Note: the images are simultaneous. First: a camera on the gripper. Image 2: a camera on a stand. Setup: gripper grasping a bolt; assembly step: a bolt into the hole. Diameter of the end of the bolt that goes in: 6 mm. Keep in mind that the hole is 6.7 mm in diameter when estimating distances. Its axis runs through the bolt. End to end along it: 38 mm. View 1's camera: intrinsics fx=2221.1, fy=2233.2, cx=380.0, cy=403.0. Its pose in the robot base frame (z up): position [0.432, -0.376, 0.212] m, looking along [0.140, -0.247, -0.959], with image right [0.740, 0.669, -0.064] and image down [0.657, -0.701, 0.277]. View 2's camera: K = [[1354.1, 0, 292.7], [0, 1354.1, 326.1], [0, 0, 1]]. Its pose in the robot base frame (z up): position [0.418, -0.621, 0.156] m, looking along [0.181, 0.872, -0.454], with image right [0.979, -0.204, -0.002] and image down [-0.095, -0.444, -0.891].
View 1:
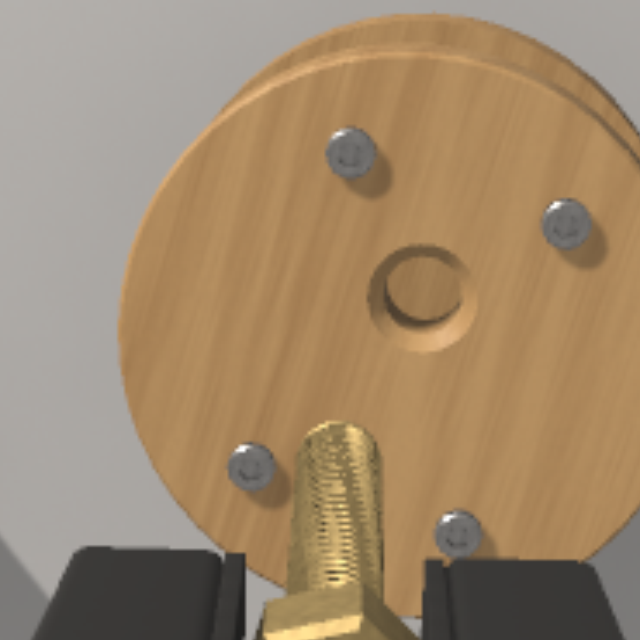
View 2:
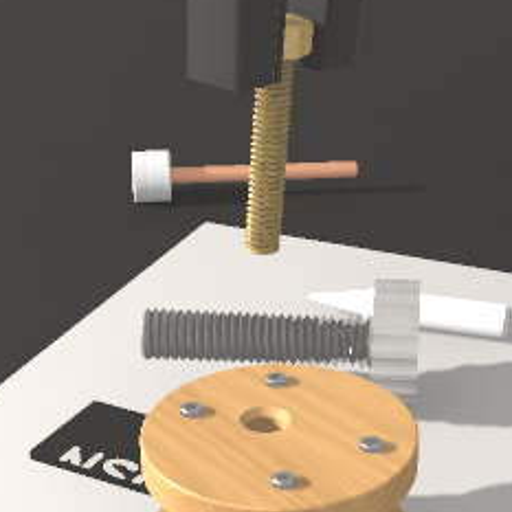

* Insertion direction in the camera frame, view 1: [0.06, -0.28, 0.96]
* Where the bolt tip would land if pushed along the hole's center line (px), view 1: (373,331)
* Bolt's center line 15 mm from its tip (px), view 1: (336,541)
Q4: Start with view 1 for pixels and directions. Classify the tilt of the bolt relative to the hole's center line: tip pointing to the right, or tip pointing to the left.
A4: Left
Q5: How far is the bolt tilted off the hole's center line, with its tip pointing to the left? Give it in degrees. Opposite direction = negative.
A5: +4
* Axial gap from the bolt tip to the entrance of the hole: 35.9 mm
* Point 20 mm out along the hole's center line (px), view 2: (264,320)
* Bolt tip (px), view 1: (339,458)
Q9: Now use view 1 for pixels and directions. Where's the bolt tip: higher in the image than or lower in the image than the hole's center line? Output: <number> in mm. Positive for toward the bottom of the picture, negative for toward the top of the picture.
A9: +2.9
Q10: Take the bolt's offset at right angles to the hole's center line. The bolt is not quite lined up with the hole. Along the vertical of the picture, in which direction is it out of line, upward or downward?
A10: Downward
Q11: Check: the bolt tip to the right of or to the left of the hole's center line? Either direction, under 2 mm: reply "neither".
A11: Left
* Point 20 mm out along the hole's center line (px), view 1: (410,360)
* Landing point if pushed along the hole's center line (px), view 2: (264,434)
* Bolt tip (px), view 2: (261,248)
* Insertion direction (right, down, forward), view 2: [0.00, 0.89, 0.45]
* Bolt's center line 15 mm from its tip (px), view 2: (268,162)
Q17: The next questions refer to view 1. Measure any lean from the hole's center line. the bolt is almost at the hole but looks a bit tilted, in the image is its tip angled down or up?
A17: its tip is angled up.
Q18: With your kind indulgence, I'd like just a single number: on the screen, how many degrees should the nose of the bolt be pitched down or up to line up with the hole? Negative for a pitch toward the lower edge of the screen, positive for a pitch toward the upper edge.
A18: -3°
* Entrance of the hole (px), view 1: (422,298)
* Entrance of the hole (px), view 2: (265,419)
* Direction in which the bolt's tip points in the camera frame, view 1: [-0.01, -0.32, 0.95]
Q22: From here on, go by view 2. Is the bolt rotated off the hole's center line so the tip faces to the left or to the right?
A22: Left
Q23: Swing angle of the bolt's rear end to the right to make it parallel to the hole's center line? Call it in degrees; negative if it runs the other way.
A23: -5
